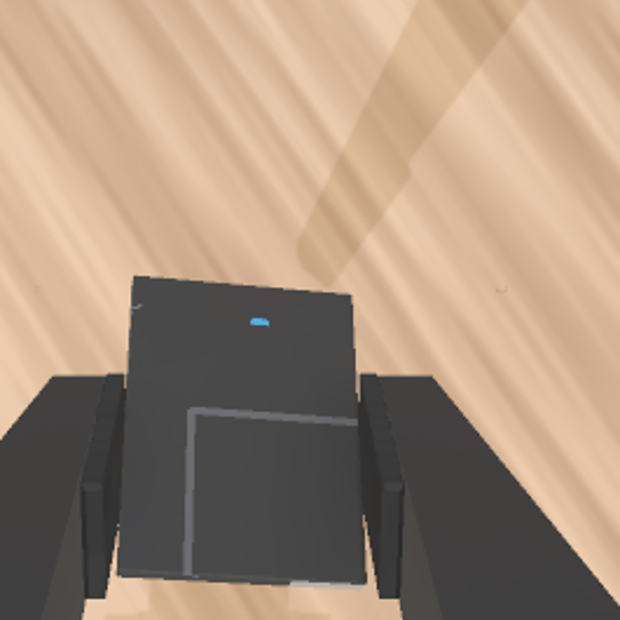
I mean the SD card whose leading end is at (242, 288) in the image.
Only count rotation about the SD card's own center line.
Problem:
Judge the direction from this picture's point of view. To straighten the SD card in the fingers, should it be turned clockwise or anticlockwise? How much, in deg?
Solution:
10° anticlockwise

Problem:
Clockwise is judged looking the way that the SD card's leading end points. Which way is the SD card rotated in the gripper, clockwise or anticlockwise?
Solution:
clockwise

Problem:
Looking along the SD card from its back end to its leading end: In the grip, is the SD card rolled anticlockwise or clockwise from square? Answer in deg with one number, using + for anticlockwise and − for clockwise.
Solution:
-10

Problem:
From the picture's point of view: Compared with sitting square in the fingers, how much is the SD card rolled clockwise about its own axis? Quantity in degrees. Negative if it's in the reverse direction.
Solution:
10

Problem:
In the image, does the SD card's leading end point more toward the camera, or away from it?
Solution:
away
